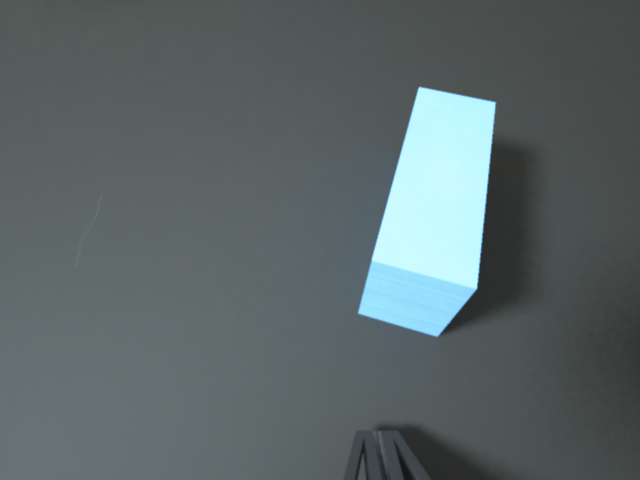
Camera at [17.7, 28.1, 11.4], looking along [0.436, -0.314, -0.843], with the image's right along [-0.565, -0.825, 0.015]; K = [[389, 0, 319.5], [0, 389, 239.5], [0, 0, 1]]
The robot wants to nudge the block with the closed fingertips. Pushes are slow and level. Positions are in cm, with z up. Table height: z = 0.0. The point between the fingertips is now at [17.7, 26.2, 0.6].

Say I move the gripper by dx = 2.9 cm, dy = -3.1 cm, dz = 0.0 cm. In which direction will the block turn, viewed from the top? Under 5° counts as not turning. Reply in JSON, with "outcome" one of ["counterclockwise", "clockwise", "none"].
{"outcome": "none"}

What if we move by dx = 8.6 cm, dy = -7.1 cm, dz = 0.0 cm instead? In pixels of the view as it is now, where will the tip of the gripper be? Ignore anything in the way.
[380, 129]
